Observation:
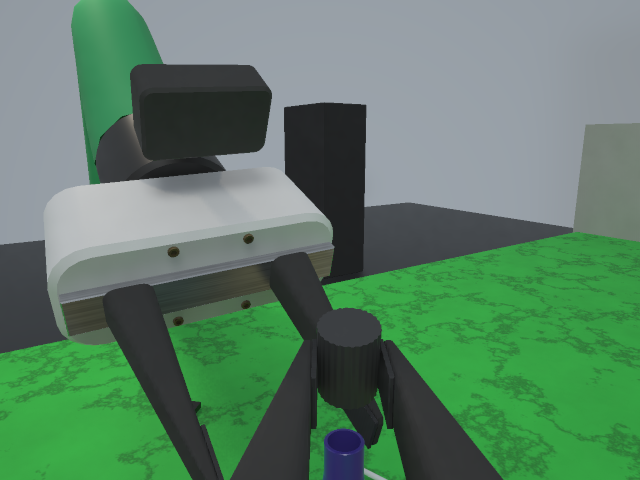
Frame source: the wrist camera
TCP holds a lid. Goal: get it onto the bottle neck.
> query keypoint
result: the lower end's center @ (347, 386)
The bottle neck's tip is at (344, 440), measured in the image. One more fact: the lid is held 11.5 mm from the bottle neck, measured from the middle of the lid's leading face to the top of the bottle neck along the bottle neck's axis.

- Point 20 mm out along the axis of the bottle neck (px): (344, 376)
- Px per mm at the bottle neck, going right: 3.5
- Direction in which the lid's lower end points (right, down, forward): [0.00, 0.90, 0.44]
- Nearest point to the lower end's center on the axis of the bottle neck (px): (344, 404)
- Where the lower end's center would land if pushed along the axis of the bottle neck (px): (346, 420)
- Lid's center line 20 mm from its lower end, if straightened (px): (348, 323)
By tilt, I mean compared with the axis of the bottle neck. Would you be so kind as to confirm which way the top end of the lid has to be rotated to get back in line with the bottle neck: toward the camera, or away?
Away
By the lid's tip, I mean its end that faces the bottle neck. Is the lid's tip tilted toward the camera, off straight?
No.
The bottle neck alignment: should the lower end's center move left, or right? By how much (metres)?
Left, 0.0007 m
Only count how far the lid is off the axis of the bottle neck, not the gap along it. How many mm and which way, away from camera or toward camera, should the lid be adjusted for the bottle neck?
9.7 mm toward the camera.
